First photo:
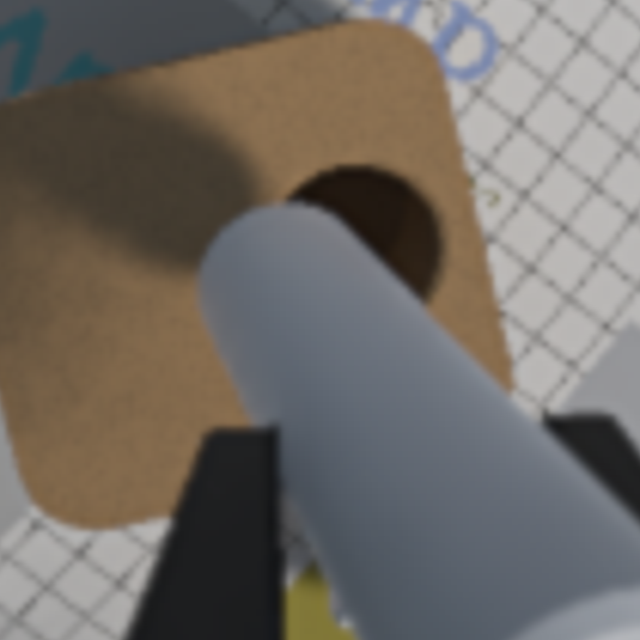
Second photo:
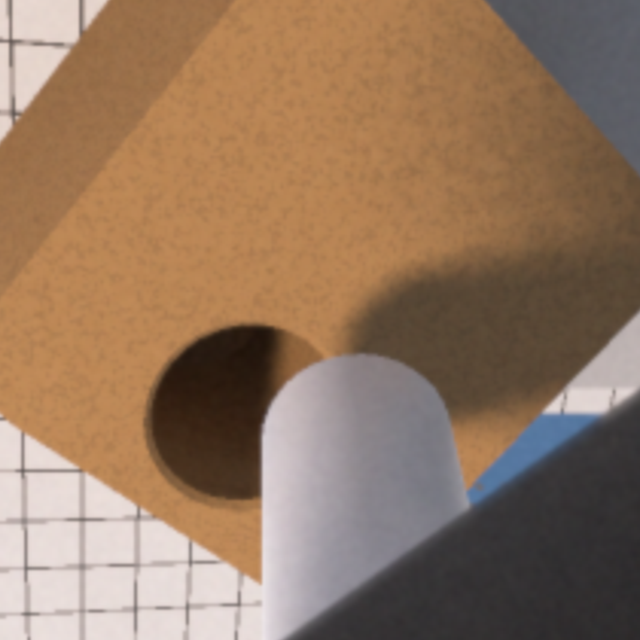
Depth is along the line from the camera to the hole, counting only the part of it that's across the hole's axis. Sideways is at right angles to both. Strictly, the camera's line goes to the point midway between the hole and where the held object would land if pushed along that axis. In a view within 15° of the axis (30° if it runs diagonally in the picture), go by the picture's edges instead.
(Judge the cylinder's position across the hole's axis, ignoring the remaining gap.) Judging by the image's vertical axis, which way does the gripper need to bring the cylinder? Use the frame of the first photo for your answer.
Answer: Up
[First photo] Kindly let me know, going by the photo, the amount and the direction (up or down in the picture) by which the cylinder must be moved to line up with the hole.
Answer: Up, 0.9 mm
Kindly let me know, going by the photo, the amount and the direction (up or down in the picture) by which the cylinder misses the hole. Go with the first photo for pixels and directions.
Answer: Down, 0.9 mm
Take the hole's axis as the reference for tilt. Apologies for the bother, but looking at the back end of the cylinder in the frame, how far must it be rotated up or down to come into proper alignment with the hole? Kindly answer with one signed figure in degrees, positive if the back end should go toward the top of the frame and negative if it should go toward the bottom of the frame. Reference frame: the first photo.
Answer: +7°
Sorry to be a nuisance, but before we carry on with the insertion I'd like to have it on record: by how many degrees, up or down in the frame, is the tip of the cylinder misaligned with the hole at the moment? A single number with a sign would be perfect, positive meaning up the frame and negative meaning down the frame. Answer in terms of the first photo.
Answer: +7°
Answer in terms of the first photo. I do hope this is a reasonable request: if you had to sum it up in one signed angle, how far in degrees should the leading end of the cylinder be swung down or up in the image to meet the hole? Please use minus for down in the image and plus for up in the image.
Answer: -7°
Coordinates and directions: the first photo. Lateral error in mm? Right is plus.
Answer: -12.8 mm
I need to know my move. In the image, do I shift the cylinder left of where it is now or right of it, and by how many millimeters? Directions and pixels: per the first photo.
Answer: Right of it, 12.8 mm
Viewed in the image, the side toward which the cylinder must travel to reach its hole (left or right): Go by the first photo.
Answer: Right
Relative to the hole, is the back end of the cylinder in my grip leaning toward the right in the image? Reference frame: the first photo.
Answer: Yes
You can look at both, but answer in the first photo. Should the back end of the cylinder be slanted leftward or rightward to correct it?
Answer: It should be slanted leftward.
